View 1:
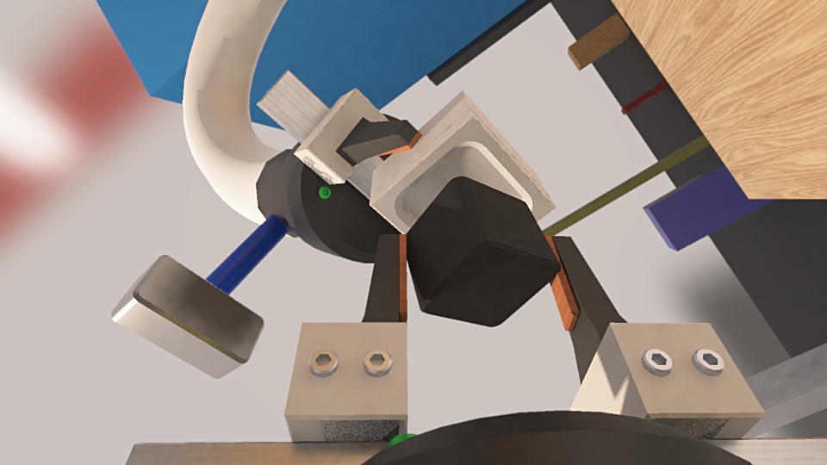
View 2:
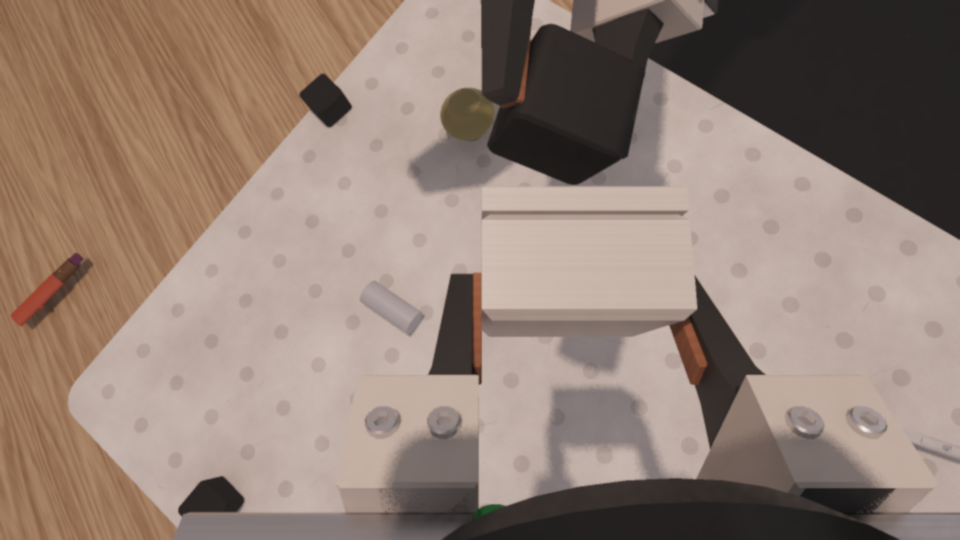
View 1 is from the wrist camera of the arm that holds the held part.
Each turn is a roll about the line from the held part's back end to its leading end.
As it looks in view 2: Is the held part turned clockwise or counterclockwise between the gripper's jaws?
counterclockwise

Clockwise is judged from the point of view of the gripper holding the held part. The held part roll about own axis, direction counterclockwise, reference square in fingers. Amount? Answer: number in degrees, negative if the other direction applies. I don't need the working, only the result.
-32

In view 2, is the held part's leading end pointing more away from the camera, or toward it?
toward

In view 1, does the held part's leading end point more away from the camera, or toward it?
away

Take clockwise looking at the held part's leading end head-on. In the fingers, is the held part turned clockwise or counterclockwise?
counterclockwise

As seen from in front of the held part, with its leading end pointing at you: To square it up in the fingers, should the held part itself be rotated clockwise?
yes
